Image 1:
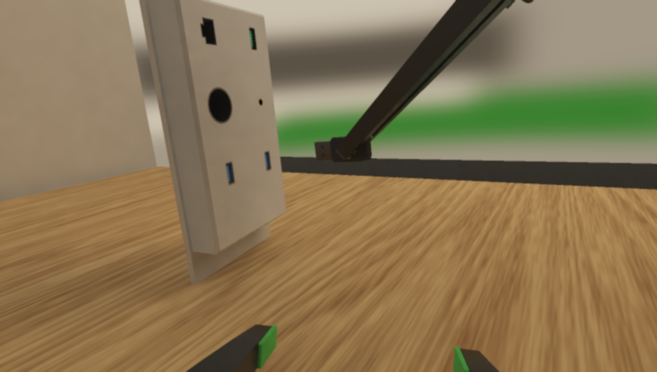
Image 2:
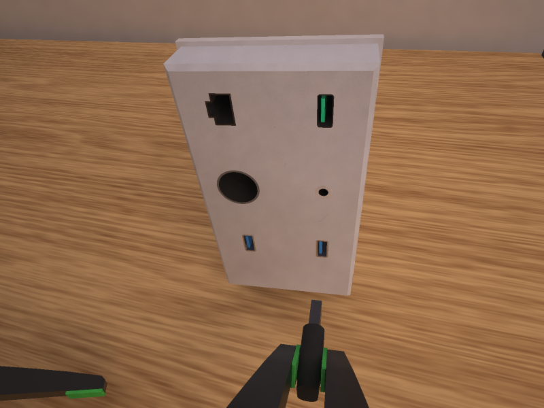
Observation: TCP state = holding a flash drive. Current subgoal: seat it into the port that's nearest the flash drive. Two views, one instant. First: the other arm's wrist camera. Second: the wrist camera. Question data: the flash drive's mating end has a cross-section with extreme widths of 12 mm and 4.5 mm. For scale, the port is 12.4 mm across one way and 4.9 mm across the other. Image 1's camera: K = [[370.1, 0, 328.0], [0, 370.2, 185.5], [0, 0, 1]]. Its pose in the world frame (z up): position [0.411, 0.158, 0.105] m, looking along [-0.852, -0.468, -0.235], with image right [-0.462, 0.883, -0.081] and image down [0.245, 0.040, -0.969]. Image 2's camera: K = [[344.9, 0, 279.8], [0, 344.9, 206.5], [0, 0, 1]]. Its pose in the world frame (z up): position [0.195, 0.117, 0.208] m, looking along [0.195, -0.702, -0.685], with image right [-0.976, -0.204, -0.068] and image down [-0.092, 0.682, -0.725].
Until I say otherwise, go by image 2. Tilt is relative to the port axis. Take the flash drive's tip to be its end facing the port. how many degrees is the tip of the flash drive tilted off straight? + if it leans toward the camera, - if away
-2.1°
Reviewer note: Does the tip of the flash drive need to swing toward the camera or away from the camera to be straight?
The tip needs to swing 2.1° toward the camera.
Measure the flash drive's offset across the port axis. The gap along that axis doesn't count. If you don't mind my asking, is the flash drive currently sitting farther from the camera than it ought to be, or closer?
closer
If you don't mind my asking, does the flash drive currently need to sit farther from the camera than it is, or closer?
farther
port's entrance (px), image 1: [267, 160]
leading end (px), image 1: [316, 150]
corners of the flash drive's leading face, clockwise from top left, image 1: [313, 142], [317, 141], [319, 159], [316, 160]
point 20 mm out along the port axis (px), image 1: [292, 160]
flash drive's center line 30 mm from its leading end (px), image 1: [359, 148]
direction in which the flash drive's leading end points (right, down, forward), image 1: [-0.90, 0.01, 0.44]
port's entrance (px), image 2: [322, 249]
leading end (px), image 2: [316, 307]
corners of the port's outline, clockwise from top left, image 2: [317, 241], [327, 241], [326, 256], [317, 256]
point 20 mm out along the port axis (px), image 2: [319, 280]
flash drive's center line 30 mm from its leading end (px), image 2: [309, 377]
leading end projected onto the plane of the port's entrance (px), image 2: [322, 241]
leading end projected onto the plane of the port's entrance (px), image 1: [267, 151]
